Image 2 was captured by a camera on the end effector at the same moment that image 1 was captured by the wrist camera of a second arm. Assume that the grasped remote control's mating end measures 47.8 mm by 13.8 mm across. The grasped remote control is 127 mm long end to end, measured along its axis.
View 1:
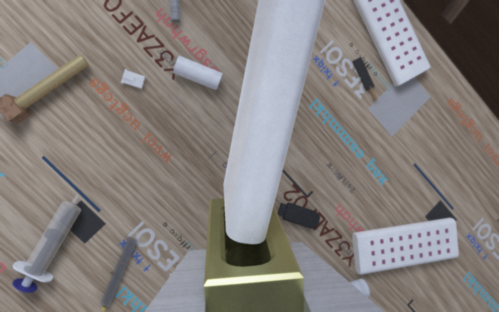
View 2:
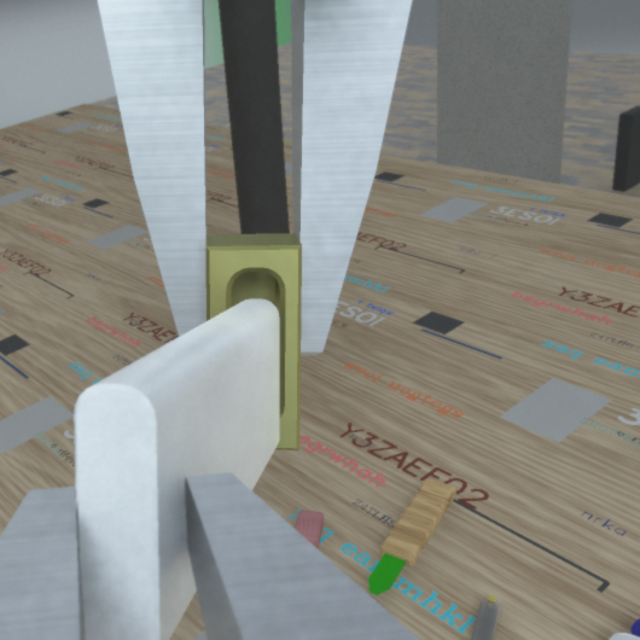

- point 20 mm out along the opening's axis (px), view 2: [259, 369]
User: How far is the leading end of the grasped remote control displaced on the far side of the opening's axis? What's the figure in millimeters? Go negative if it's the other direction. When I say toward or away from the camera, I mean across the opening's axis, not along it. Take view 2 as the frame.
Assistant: 7
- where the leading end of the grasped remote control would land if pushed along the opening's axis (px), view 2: [256, 370]
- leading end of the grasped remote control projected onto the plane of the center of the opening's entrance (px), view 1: [242, 220]
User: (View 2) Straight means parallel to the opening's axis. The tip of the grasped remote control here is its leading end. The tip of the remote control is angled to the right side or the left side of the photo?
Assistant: It is angled to the right side.
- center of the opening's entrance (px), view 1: [244, 228]
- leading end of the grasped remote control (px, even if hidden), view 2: [257, 375]
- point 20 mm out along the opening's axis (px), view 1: [241, 178]
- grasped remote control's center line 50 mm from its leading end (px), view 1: [268, 82]
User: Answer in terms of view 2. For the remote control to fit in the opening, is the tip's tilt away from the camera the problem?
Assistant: Yes
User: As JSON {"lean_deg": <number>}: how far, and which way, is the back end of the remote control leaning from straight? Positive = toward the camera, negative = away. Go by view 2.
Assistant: {"lean_deg": 9}
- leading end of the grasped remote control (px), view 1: [241, 208]
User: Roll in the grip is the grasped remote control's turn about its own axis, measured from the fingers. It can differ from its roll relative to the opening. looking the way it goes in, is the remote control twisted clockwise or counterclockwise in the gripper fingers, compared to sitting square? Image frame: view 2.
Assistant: clockwise
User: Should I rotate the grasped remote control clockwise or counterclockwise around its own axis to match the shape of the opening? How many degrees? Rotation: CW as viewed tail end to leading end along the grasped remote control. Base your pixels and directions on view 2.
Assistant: clockwise, 1°
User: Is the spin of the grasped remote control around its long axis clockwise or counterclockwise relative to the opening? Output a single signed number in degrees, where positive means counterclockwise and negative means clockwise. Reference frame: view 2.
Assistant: 1
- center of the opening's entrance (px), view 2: [255, 349]
